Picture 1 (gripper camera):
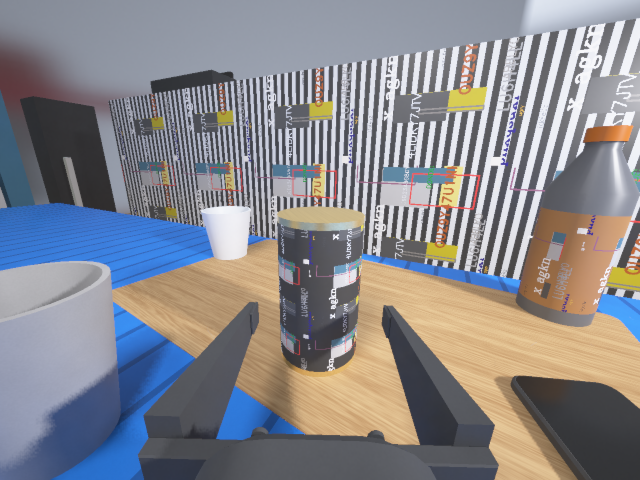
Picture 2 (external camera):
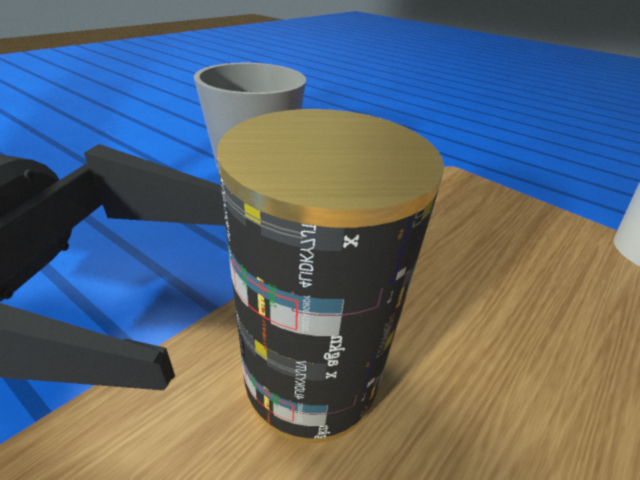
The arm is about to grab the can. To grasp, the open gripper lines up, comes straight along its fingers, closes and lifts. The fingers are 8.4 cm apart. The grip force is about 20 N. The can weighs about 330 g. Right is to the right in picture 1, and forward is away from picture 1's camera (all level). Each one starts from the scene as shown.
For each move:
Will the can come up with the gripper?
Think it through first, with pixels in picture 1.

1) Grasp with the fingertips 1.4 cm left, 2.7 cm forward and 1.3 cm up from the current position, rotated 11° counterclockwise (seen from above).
Open fingertips: [246, 281] and [355, 274]
Their height above the table: 7.4 cm
Way in: a finger hits the can at [359, 270].
Answer: No

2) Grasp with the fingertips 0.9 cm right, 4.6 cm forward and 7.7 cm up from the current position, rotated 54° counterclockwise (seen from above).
Open fingertips: [297, 196] and [360, 188]
Their height above the table: 13.8 cm
Way in: clear.
Between the pads: nothing. They close 0.8 cm to the side of it.
Answer: No

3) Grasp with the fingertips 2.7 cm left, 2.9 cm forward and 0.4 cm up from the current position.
Open fingertips: [232, 285] and [339, 288]
Their height above the table: 6.5 cm
Way in: a finger hits the can at [342, 290].
Answer: No

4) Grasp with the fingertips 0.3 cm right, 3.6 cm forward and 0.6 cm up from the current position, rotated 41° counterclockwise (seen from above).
Open fingertips: [280, 298] and [359, 269]
Their height above the table: 6.6 cm
Way in: clear.
The fingers overlap it by 2.8 cm from their tips.
Width at the pads: 6.4 cm
Once gripped, the pads press on it about 10° from head-on.
Weight: about 330 g
Center of mass: [319, 286]
The pads can hold that.
Answer: Yes

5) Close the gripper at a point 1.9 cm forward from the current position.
Open fingertips: [265, 297] and [376, 300]
Their height above the table: 6.1 cm
Way in: clear.
The fingers overlap it by 1.3 cm from their tips.
They meet a corner or a slope.
That's too steep for friction to hold.
Answer: No

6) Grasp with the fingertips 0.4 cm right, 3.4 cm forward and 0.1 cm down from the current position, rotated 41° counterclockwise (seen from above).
Open fingertips: [281, 308] and [360, 277]
Their height above the table: 6.0 cm
Way in: clear.
The fingers overlap it by 2.5 cm from their tips.
Width at the pads: 6.3 cm
Once gripped, the pads press on it about 15° from head-on.
Weight: about 330 g
Center of mass: [319, 286]
The pads can hold that.
Answer: Yes
